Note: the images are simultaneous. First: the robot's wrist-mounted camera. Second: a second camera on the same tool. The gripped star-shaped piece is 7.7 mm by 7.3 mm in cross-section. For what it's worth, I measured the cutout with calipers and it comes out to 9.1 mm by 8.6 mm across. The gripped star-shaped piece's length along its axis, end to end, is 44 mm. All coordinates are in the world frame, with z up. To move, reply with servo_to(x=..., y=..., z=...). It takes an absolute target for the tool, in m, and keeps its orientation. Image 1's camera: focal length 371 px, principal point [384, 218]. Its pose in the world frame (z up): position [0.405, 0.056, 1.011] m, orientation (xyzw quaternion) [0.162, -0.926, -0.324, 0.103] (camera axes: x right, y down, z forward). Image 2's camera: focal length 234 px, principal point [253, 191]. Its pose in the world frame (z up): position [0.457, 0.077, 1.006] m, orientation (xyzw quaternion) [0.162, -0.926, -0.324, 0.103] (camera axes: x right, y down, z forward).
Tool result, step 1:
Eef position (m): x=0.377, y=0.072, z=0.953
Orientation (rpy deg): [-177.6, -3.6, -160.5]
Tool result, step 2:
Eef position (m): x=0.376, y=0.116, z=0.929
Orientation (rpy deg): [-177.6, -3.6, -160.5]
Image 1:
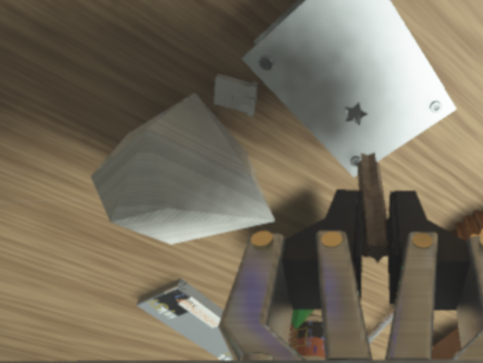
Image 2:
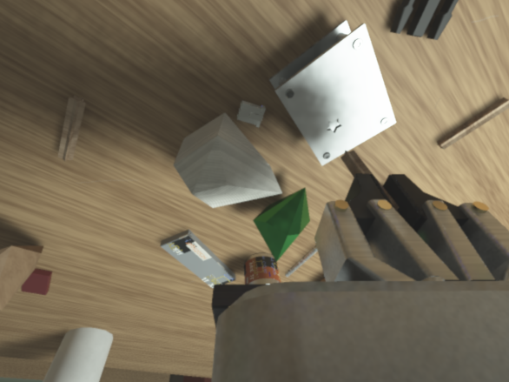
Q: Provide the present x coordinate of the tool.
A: 0.376

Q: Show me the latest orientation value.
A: [-177.6, -3.6, -160.5]

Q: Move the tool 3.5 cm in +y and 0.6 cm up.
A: servo_to(x=0.376, y=0.151, z=0.935)

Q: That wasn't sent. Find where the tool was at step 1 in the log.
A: x=0.377, y=0.072, z=0.953
